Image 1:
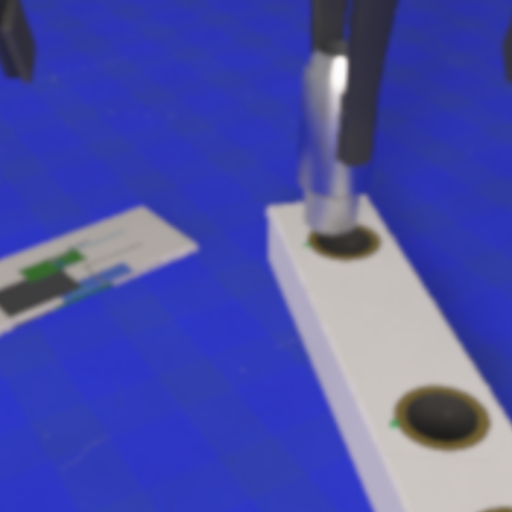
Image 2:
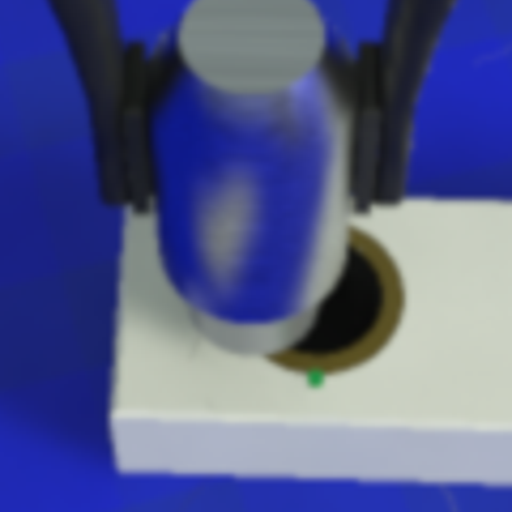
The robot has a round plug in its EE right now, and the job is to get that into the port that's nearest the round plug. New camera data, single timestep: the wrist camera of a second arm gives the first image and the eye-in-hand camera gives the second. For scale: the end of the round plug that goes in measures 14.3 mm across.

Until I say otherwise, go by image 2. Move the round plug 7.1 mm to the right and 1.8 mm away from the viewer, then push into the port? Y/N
No. Tilt the round plug's back end 3° toward the viewer, pivoting on its tip. Then make that move, and guide it straight in.
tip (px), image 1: (329, 226)
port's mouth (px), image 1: (344, 240)
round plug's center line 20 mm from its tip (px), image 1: (335, 157)
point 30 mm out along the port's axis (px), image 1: (347, 135)
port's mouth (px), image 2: (317, 295)
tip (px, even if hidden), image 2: (251, 306)
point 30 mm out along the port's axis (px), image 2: (327, 156)
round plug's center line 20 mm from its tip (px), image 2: (252, 210)
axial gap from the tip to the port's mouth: 0.3 mm
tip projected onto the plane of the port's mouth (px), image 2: (251, 307)
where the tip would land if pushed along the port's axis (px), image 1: (329, 227)
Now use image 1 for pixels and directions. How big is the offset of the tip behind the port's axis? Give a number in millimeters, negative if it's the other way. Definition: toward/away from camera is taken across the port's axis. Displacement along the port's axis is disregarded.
6.2
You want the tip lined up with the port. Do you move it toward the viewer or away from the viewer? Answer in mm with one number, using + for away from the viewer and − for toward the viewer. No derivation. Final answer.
-6.2
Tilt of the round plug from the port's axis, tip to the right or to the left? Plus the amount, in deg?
3° left
